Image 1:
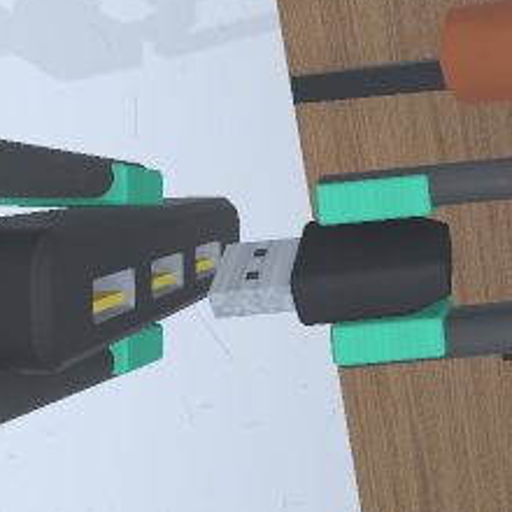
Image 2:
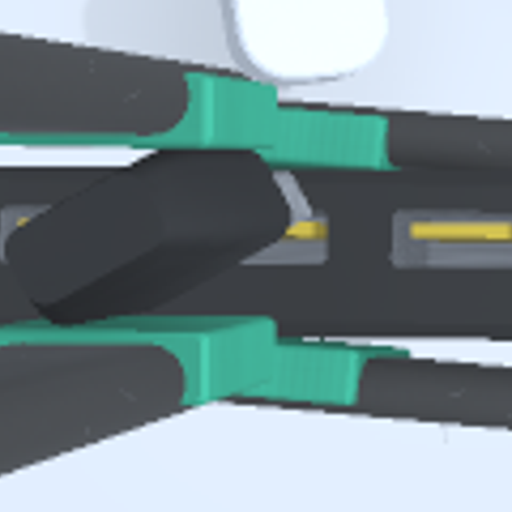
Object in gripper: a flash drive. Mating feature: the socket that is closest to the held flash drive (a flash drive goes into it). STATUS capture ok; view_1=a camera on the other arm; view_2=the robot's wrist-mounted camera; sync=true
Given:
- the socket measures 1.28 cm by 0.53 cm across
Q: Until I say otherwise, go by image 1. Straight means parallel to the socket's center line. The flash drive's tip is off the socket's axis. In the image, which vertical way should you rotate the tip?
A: Up

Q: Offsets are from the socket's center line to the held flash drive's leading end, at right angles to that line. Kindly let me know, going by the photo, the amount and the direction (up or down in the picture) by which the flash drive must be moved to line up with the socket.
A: Up, 0.9 mm

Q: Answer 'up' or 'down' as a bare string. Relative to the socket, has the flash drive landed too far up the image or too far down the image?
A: down

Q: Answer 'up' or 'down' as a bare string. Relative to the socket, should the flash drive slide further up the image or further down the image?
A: up

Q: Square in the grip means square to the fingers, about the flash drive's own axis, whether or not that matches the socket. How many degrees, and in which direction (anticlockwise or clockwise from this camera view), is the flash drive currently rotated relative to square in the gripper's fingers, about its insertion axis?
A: 30°, anticlockwise

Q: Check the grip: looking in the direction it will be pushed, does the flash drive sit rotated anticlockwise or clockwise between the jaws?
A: It sits rotated anticlockwise between the jaws.

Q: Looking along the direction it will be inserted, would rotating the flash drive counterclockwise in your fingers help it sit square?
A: No

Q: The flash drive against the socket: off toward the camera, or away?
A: toward the camera

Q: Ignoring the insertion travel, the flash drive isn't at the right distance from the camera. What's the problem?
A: It's too close to the camera.

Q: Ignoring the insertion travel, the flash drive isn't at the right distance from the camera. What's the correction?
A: Move it farther from the camera.

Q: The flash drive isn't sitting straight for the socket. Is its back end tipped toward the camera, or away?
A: Toward

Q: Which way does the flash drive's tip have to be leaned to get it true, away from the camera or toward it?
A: Toward

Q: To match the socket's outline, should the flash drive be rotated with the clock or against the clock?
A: with

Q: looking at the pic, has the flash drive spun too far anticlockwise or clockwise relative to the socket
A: anticlockwise

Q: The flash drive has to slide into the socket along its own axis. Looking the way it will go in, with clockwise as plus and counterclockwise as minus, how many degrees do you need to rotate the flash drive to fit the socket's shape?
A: +30°
